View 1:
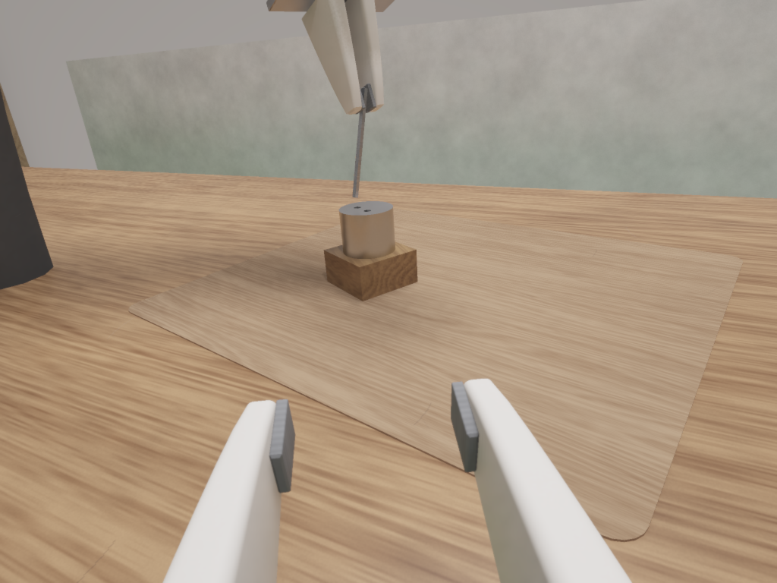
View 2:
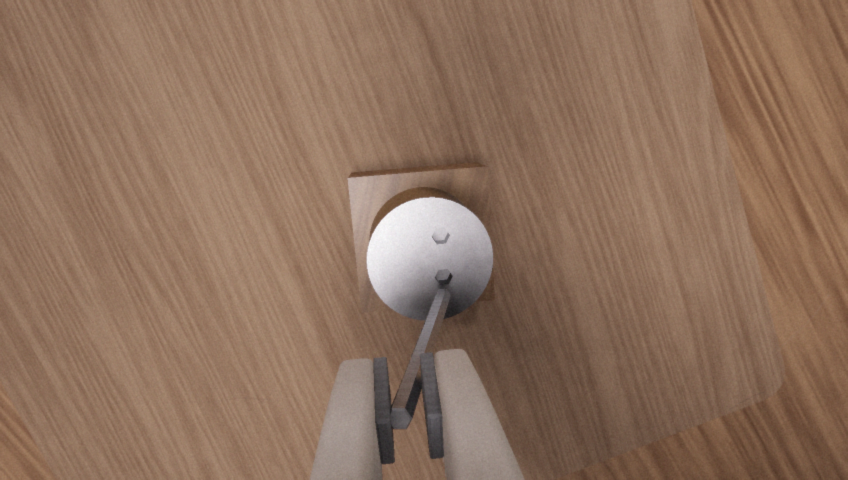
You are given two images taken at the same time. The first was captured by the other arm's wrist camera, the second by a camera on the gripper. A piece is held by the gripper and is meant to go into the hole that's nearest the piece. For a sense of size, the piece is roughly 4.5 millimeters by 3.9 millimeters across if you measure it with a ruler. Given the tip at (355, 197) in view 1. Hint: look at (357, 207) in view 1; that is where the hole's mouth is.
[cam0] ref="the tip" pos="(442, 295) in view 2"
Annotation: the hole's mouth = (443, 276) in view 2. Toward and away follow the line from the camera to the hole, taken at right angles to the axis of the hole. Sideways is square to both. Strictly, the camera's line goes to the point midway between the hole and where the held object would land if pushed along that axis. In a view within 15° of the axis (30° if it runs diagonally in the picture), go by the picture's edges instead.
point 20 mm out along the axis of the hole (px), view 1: (354, 177)
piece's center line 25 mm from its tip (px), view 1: (358, 159)
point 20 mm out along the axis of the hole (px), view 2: (451, 296)
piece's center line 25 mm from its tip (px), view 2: (432, 326)
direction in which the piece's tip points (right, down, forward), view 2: [0.14, -0.21, 0.97]
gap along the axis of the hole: 6.2 mm
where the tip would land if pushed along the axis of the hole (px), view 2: (440, 289)
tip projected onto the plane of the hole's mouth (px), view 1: (355, 206)
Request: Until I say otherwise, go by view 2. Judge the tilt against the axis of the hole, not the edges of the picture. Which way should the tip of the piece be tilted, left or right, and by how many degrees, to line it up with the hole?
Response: Left, 11 degrees
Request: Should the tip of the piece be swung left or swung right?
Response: It should be swung left.
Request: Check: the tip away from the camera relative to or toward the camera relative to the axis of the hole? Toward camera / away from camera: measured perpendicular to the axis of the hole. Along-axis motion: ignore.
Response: away
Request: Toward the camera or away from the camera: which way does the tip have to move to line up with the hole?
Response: toward
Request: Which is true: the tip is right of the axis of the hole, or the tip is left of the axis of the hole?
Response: left
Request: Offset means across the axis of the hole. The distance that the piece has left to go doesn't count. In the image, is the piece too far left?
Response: Yes
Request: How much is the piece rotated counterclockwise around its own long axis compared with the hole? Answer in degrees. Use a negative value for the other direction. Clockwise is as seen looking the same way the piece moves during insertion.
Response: 0
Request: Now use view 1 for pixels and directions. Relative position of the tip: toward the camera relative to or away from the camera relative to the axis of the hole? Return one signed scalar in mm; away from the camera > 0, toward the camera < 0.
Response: 3.7
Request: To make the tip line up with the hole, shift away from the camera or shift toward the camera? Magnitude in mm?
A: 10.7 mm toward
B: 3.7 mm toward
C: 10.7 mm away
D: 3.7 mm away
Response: B
